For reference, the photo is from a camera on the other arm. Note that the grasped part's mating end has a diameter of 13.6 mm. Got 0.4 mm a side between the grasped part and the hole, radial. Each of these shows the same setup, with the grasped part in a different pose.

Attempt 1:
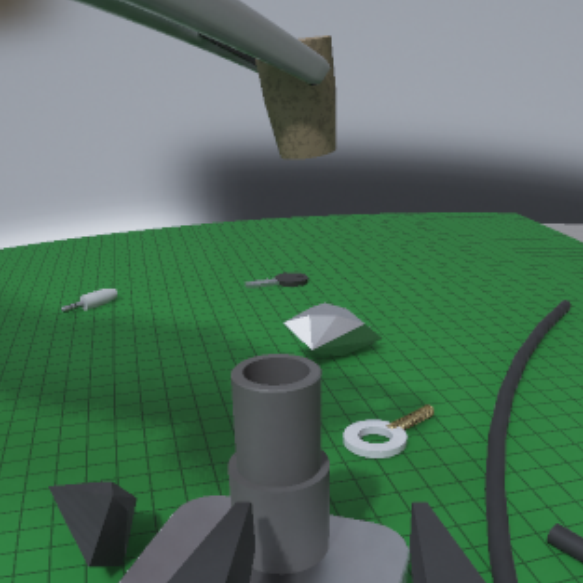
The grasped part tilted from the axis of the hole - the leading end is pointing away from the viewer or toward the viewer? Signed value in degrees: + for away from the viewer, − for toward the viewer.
5
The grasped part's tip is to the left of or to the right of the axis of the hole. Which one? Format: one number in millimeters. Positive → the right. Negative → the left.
6.7
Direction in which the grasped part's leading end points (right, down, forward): [0.12, 0.79, 0.61]

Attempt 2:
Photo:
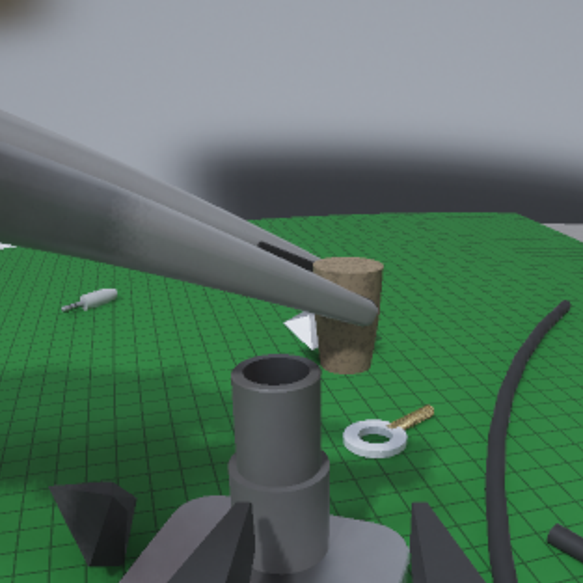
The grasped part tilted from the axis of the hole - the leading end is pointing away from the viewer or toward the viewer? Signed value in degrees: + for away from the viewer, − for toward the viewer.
-2
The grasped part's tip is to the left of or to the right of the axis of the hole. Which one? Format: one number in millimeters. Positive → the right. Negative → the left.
14.9
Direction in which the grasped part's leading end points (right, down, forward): [-0.03, 0.87, 0.50]

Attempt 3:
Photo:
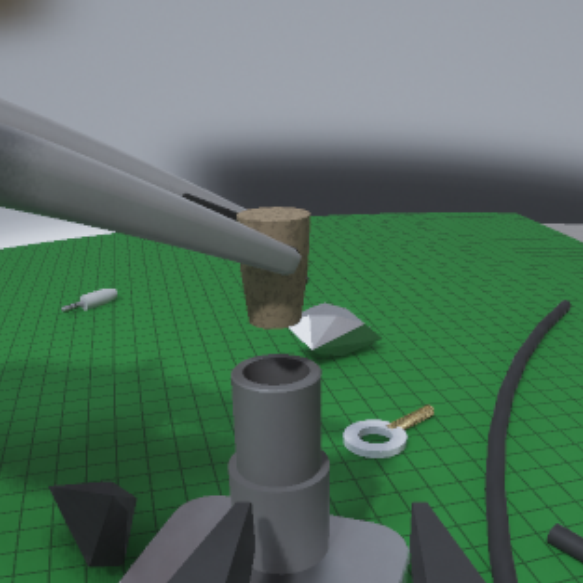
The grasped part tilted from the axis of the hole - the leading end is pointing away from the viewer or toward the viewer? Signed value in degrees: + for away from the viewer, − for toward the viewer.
0
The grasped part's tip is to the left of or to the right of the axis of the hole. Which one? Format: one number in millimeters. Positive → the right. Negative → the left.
0.0
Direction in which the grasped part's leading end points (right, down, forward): [-0.03, 0.85, 0.52]

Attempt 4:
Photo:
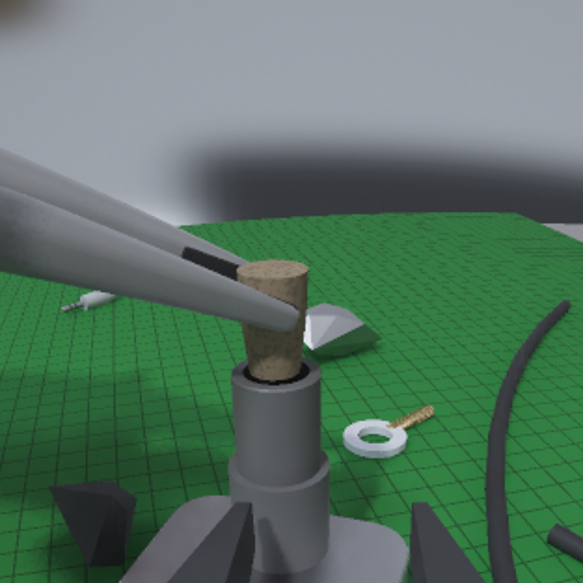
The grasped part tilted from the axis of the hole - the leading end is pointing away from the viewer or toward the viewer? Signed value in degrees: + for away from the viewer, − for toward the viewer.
0
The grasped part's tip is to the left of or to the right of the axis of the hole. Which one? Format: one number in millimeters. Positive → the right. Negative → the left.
-0.3
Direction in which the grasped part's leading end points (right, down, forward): [-0.03, 0.86, 0.52]

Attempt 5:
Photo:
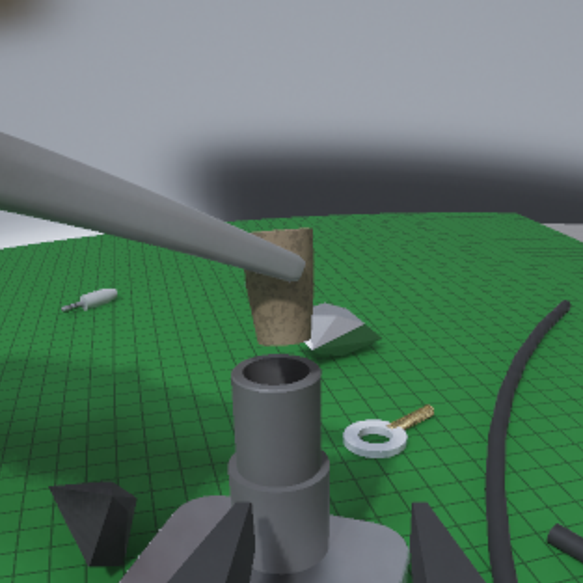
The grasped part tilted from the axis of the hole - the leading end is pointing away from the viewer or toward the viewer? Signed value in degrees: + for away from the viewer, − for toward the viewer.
-12
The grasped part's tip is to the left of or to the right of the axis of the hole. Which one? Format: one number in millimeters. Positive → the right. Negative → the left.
1.8
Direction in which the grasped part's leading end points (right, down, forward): [0.05, 0.94, 0.35]

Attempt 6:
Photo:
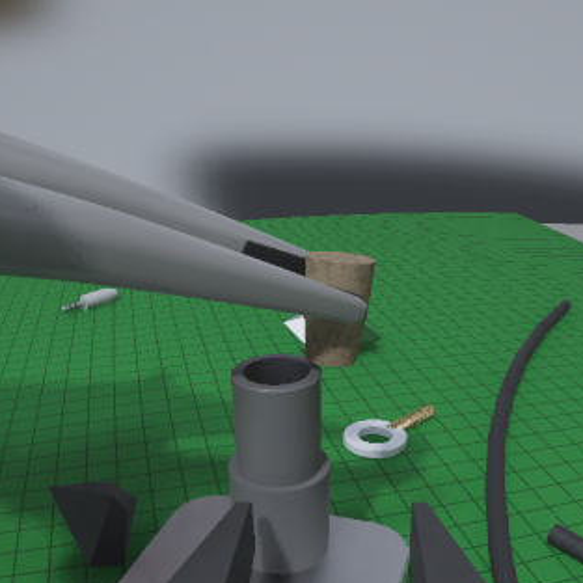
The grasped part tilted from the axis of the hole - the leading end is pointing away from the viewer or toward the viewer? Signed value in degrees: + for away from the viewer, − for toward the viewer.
-6
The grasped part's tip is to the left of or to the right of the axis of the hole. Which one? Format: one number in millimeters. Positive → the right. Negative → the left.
11.7
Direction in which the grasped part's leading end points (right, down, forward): [-0.10, 0.90, 0.43]

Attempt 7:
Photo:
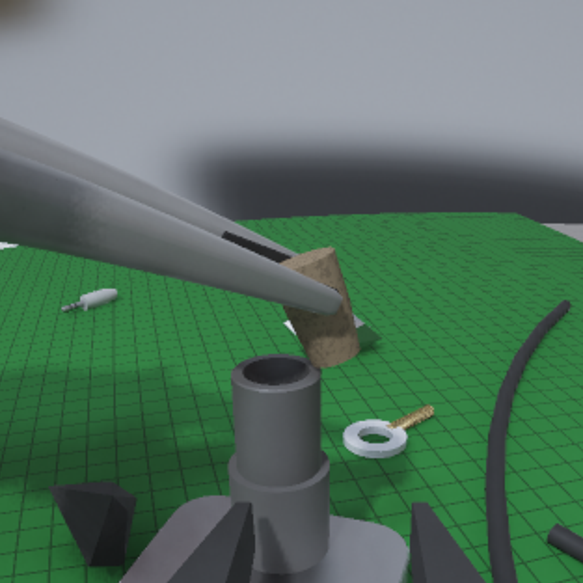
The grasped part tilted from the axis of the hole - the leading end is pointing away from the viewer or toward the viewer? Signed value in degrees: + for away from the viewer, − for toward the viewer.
-4
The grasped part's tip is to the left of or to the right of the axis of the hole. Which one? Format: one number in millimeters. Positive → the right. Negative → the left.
12.8
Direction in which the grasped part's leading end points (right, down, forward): [0.31, 0.83, 0.45]

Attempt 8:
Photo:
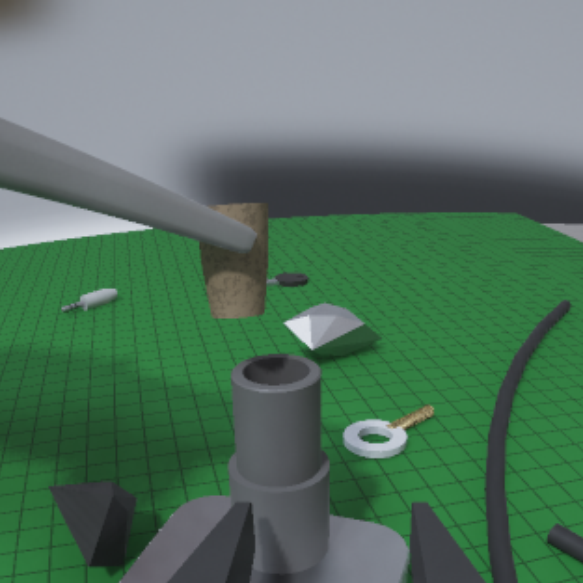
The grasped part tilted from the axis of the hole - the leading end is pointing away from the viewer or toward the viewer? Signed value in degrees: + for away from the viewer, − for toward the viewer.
-12
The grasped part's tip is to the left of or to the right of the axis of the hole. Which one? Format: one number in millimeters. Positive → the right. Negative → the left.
-7.5
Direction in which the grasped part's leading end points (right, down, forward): [0.03, 0.94, 0.34]
